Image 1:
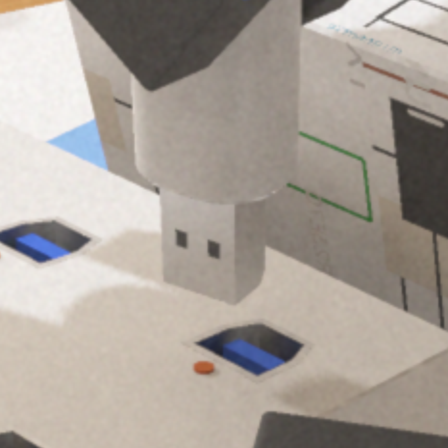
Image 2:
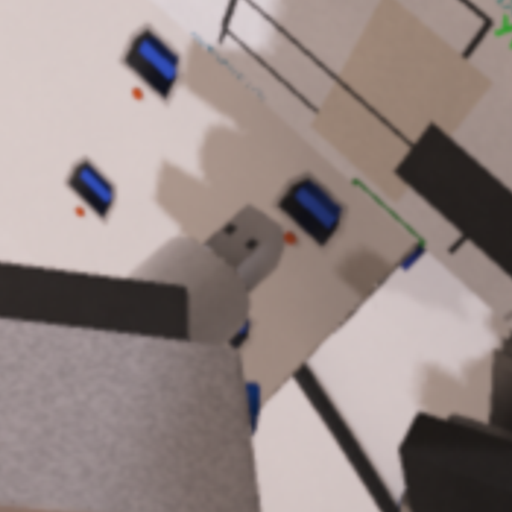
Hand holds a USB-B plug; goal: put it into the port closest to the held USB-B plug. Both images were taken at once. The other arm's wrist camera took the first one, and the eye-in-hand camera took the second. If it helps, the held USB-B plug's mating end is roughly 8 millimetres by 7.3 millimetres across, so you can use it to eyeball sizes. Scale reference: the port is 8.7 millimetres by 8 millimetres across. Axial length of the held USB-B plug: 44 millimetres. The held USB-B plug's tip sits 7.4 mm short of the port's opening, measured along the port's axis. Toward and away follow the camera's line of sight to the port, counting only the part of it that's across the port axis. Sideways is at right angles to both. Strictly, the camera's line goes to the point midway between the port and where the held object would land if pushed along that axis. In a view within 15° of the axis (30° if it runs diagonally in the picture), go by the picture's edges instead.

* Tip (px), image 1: (220, 278)
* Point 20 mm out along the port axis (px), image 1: (263, 162)
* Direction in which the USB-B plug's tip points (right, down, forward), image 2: [0.60, -0.50, 0.63]
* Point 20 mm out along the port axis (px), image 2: (227, 283)
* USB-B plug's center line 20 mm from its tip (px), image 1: (217, 91)

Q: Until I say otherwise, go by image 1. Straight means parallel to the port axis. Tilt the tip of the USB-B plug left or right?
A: Left

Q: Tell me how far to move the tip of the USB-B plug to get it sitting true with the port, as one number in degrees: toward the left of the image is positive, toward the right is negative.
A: 2.5°

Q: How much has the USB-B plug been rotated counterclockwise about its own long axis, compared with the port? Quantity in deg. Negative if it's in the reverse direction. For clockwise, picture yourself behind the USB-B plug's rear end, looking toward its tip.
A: +12.8
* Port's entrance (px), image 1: (254, 346)
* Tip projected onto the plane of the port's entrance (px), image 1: (218, 344)
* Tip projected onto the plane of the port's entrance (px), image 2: (290, 206)

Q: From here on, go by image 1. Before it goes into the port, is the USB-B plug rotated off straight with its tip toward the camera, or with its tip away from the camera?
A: It's rotated with its tip away from the camera.
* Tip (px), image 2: (261, 231)
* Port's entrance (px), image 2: (312, 210)
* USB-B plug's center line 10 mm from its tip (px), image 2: (216, 273)

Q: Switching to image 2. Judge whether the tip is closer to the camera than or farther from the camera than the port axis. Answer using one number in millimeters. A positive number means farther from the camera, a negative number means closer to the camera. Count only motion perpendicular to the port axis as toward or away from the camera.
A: +2.7
